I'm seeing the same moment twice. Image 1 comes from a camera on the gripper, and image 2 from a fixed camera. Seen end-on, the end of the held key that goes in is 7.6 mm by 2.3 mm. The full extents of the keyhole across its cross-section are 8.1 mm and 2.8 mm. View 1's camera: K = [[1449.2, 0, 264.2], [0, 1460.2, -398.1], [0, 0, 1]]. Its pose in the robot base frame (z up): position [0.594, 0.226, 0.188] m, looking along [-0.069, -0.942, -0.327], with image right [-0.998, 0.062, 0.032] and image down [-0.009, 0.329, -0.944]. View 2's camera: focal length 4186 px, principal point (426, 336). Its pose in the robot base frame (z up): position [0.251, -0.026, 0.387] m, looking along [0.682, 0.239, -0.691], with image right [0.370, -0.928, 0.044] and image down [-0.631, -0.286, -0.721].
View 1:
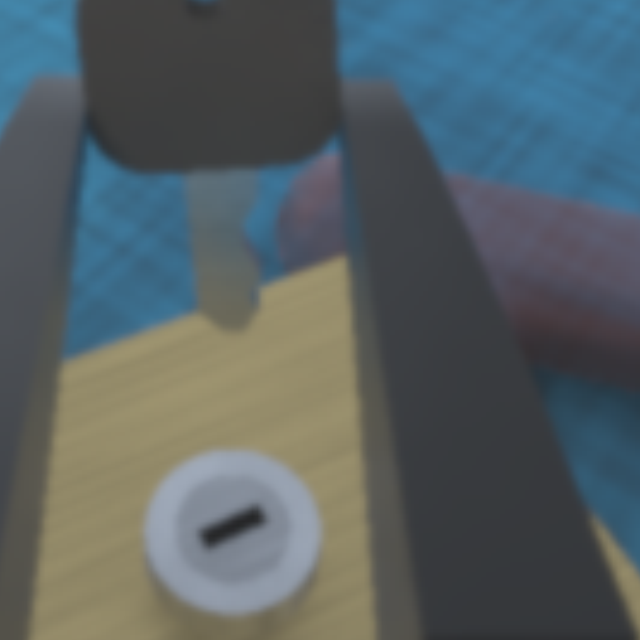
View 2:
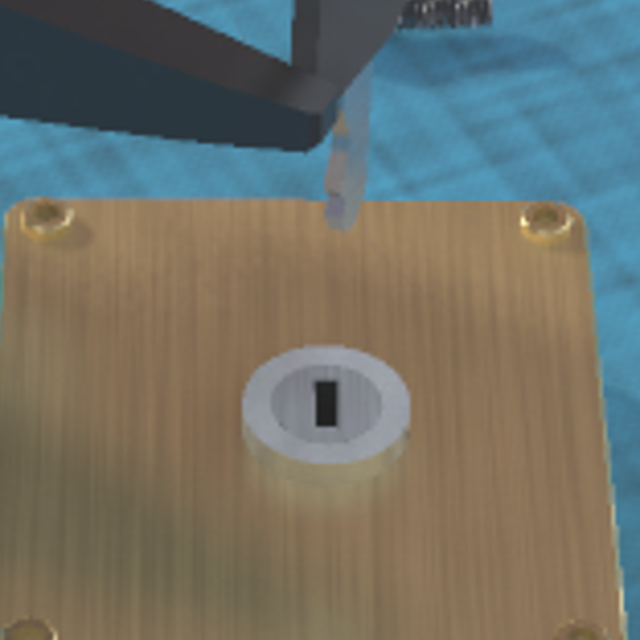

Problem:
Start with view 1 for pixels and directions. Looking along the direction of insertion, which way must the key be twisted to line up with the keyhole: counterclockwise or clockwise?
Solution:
counterclockwise
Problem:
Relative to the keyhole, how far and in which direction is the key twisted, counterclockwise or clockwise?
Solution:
It's twisted 26° clockwise.
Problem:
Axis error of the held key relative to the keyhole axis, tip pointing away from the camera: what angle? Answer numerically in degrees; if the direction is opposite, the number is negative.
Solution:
2
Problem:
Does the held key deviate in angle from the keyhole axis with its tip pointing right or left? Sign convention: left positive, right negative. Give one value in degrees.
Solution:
-5
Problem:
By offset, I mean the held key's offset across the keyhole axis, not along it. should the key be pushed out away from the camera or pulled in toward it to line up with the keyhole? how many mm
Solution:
pulled in toward the camera, 0.8 mm
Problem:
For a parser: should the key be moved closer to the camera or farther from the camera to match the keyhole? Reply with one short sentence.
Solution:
It should be moved closer to the camera.
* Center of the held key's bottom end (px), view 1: (234, 323)
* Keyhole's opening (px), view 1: (232, 527)
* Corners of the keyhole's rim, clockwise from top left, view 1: (196, 531), (258, 503), (269, 522), (206, 551)
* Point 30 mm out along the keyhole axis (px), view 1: (239, 323)
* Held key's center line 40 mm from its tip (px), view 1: (206, 19)
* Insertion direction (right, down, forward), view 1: [-0.03, 0.94, 0.33]
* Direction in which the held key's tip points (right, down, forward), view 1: [0.06, 0.93, 0.36]
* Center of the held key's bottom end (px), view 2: (342, 225)
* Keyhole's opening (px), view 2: (326, 404)
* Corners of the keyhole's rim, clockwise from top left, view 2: (314, 380), (337, 380), (338, 428), (315, 427)
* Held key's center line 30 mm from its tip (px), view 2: (353, 8)
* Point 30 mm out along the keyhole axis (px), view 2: (333, 219)
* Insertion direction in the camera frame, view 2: [-0.04, 0.72, 0.69]
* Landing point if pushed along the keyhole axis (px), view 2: (334, 403)
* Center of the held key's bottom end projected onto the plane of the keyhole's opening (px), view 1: (228, 520)
